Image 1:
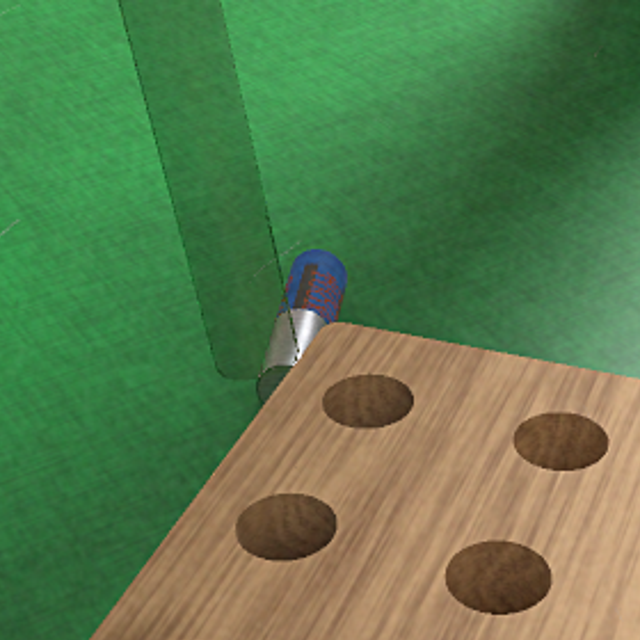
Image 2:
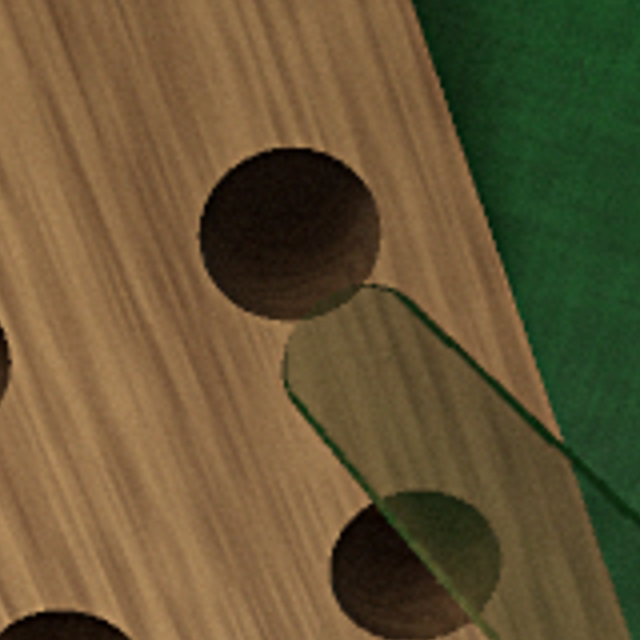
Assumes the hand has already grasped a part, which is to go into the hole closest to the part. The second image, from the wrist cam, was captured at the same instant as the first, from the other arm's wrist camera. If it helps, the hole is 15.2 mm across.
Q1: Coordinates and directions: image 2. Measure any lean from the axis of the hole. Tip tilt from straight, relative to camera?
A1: 10° toward the camera.
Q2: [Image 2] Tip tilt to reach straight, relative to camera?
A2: 10° away from the camera.
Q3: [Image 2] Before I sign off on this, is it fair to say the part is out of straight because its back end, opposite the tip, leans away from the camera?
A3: Yes
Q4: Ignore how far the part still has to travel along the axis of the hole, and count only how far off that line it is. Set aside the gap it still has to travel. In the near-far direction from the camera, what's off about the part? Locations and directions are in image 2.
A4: It's too far from the camera.
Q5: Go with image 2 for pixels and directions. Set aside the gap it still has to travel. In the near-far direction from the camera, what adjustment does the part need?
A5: Move it nearer the camera.
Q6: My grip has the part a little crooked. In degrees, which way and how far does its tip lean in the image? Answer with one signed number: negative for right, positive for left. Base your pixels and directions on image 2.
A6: 14°
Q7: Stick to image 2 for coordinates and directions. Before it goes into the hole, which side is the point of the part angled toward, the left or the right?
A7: It's angled toward the left.
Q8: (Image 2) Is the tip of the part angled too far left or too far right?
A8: Too far left
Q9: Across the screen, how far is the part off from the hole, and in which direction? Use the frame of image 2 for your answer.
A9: 2.1 mm to the right
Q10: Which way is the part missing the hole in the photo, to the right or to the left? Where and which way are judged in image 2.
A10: It's missing it to the right.
